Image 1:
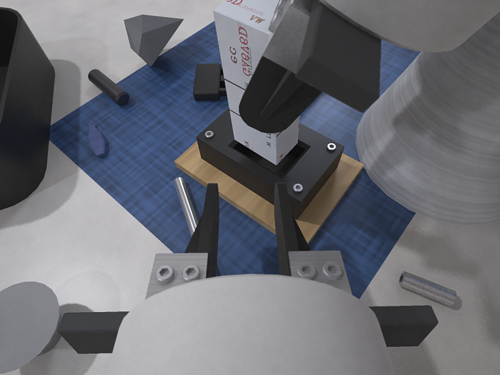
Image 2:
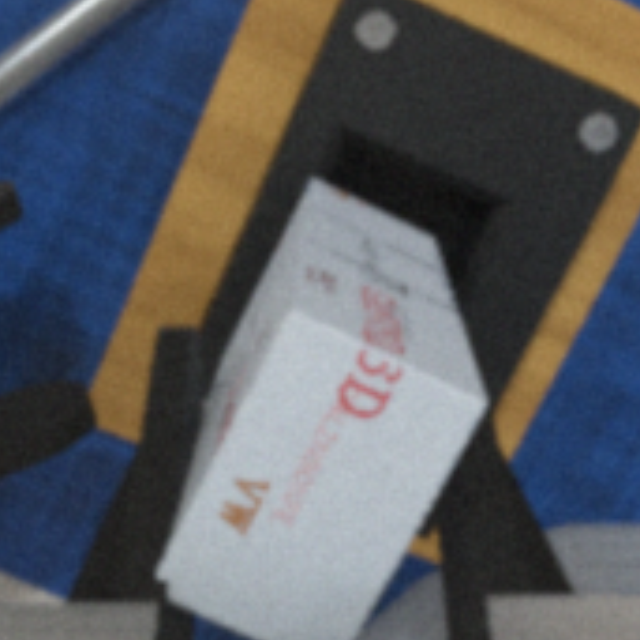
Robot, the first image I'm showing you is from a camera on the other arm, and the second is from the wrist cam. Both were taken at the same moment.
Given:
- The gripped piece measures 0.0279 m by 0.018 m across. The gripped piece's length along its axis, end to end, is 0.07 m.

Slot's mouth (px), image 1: (269, 146)
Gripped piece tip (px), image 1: (265, 141)
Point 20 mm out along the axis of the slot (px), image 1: (270, 120)
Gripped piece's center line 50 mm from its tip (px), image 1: (262, 59)
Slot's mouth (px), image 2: (371, 282)
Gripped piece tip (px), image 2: (326, 299)
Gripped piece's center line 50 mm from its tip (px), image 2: (318, 423)
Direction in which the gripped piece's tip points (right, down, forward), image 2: [0.01, -0.27, 0.96]
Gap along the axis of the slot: 11.2 mm
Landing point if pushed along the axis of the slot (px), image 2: (326, 277)
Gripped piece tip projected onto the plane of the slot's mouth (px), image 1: (265, 154)
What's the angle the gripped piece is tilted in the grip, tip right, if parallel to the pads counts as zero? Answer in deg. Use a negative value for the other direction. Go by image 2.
2
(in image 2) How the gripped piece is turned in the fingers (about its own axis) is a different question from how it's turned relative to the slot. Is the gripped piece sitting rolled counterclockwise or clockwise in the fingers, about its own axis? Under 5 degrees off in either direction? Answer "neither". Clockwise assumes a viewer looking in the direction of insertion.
Clockwise
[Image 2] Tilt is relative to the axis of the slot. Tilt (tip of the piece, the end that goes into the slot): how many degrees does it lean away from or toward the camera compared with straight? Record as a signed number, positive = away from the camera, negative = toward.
3°
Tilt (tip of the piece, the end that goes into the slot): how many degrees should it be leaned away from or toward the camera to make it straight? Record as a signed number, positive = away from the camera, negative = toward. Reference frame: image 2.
-3°
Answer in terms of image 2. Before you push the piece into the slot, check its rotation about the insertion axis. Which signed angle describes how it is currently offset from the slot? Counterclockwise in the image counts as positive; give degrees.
-2°
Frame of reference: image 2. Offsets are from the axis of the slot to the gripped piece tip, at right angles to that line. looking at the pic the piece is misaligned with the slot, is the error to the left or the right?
to the left
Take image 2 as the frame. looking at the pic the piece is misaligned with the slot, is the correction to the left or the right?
to the right
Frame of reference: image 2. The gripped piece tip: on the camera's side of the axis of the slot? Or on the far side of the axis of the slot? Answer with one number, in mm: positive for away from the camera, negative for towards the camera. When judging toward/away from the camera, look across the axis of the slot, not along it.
-1.3
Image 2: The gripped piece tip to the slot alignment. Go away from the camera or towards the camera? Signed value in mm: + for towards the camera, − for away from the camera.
-1.3
